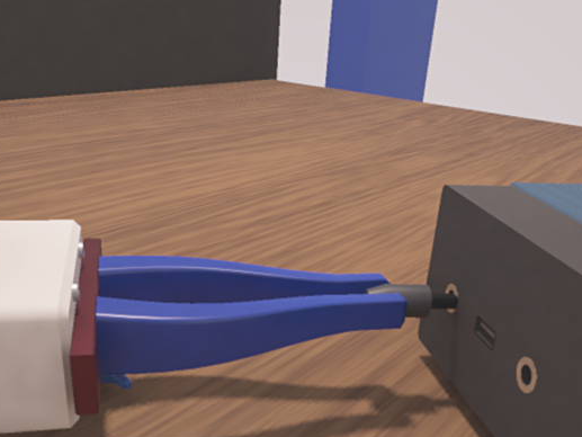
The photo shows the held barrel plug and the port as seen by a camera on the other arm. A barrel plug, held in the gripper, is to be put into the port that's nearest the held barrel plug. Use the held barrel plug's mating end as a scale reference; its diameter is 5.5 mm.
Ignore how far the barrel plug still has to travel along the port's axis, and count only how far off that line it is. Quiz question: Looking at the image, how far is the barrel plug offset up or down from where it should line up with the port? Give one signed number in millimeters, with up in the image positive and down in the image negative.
-1.2 mm
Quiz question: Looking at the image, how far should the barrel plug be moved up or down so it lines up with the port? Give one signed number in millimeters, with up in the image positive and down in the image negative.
+1.2 mm
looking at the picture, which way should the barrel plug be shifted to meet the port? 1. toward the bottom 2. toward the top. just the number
2
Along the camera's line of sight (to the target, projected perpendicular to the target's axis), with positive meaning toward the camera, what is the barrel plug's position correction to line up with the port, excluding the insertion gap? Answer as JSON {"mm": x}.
{"mm": -4.1}
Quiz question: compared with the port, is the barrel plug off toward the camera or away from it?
Toward it
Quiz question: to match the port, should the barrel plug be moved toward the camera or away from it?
Away from it
